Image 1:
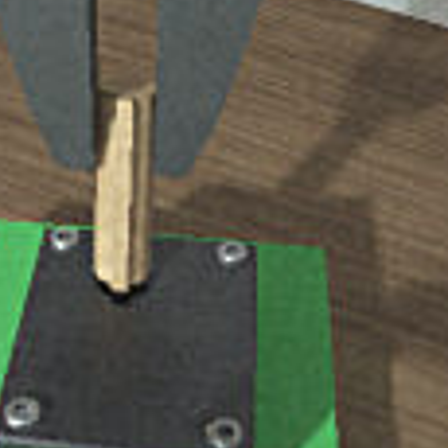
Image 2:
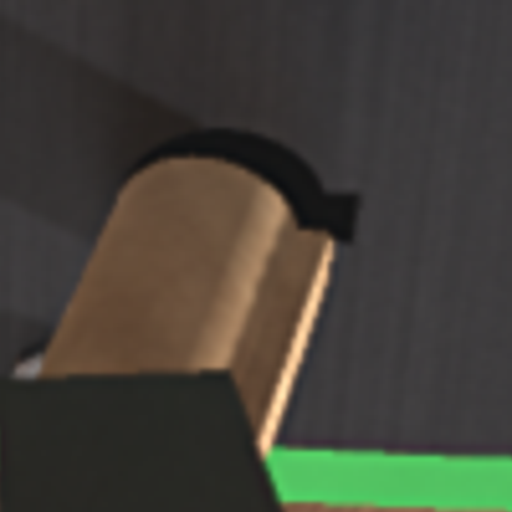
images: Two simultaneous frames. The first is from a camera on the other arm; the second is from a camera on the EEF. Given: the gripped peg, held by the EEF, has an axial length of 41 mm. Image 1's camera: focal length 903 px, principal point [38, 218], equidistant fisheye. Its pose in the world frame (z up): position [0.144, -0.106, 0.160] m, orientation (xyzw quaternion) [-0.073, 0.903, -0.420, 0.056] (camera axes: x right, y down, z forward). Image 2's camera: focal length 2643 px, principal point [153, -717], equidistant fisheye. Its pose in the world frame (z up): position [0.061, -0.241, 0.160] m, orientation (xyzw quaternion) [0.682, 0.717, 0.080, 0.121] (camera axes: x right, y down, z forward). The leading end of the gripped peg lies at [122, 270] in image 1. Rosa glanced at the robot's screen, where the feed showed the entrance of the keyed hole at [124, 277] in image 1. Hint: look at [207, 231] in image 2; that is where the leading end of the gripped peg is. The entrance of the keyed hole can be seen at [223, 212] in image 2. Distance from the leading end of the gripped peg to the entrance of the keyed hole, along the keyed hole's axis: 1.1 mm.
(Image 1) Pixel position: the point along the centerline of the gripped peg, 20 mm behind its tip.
[125, 185]
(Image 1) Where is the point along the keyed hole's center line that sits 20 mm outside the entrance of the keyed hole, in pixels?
[126, 203]
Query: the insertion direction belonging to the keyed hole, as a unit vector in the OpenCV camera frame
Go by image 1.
[0.04, 0.77, 0.64]
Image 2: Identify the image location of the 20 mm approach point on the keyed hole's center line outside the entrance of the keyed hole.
[207, 428]
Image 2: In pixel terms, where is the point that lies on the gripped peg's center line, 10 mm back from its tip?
[166, 332]
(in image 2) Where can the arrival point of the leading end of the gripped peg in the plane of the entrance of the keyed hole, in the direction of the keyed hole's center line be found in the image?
[208, 220]
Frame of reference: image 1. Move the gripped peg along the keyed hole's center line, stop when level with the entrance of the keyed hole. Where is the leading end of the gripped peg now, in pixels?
[122, 274]
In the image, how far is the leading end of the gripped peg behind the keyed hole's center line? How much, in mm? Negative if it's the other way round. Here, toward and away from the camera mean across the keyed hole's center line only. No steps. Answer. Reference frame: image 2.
+0.7
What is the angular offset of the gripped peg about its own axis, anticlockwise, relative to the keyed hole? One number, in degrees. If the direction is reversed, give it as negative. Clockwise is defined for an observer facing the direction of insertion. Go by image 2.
+1
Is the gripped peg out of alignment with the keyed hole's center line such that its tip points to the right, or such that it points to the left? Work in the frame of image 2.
Right
